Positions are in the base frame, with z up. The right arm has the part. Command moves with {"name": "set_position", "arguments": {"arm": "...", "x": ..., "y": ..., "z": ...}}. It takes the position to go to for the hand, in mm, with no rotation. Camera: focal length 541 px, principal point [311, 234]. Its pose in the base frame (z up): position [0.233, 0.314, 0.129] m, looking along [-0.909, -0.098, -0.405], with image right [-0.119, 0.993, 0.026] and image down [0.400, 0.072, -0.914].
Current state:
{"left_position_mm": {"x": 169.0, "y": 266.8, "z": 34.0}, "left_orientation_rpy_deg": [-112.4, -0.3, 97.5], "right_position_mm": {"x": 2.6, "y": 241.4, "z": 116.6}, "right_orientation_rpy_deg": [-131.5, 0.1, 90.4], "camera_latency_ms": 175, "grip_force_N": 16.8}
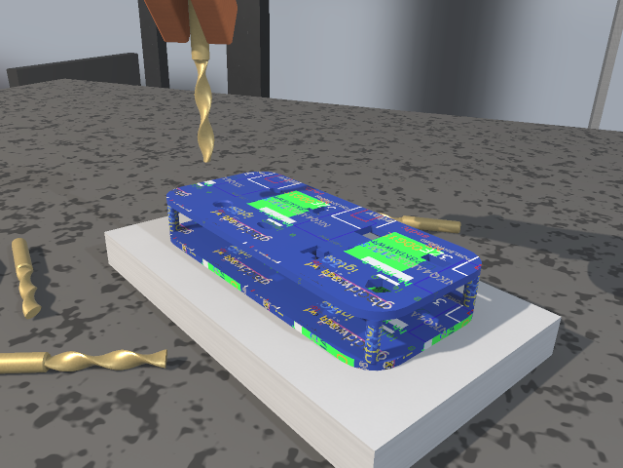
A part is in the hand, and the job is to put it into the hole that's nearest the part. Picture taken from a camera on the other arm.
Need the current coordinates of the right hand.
{"x": 2.6, "y": 241.4, "z": 116.6}
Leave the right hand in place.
{"name": "set_position", "arguments": {"arm": "right", "x": 2.6, "y": 241.4, "z": 116.6}}
